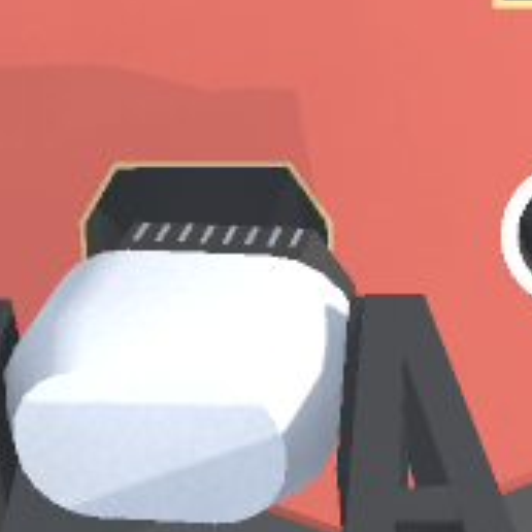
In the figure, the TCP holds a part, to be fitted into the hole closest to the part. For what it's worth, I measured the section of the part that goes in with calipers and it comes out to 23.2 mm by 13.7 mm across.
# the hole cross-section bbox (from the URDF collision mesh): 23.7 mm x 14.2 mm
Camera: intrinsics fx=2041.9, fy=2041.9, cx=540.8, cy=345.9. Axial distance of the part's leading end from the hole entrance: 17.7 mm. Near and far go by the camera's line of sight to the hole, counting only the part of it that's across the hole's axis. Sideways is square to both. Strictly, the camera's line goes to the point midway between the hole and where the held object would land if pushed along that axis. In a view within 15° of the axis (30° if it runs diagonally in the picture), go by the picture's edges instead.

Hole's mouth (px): (206, 237)
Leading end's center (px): (230, 292)
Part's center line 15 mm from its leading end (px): (188, 373)
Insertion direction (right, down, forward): [-0.02, -0.35, 0.94]
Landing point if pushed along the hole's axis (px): (252, 234)
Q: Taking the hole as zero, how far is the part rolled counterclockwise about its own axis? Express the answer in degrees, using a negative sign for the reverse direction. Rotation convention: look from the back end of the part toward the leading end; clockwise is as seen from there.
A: 0
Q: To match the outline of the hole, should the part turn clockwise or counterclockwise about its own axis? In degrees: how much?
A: 0°
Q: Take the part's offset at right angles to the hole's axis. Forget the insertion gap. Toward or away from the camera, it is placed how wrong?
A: Too much toward the camera
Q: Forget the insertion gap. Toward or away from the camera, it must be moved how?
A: Away from the camera
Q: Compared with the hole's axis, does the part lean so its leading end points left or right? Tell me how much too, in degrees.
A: 3° right
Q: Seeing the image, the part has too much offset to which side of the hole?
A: The right
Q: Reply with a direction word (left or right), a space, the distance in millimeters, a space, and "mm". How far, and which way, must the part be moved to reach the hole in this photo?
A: left 4.0 mm
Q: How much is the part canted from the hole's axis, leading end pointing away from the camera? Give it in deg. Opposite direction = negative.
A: -10
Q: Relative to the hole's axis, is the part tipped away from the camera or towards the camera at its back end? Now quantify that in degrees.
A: 10° away
